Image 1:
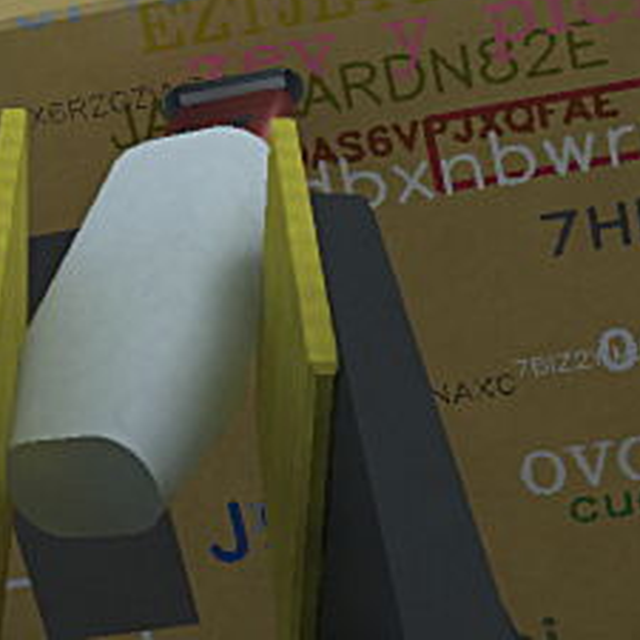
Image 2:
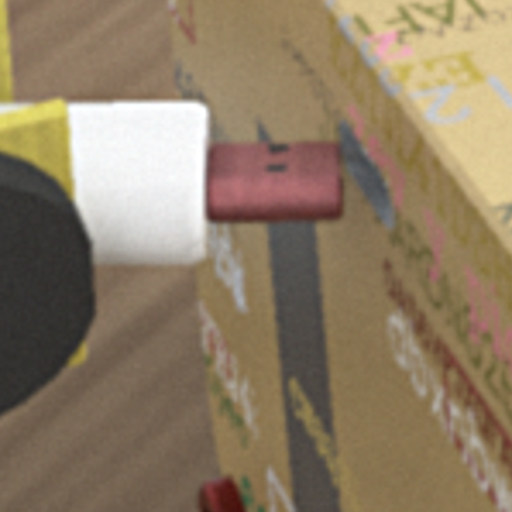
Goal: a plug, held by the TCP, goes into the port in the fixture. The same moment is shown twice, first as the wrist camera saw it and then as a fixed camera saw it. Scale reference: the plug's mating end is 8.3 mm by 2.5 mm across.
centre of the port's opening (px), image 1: (233, 98)
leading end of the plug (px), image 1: (234, 113)
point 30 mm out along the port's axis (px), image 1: (284, 563)
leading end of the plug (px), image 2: (342, 180)
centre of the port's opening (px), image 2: (365, 173)
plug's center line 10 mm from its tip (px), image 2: (147, 183)
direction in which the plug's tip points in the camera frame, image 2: [1.00, -0.01, 0.05]
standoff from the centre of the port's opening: 1 mm
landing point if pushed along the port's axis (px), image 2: (365, 175)
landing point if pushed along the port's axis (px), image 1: (232, 100)
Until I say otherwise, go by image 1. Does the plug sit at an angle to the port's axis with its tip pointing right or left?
right
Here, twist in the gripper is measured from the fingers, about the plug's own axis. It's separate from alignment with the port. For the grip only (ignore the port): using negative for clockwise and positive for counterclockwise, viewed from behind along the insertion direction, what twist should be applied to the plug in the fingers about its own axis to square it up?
-26.6°
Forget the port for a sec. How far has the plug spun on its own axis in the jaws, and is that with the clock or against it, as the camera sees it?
26.6 degrees against the clock
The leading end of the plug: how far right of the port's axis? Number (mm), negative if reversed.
0
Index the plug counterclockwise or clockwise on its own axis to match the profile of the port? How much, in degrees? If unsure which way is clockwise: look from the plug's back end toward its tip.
12.4° clockwise
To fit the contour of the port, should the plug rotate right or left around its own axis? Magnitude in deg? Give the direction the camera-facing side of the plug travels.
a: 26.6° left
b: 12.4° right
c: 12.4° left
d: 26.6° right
b
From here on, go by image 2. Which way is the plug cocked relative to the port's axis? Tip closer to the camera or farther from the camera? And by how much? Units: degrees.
13.2° closer
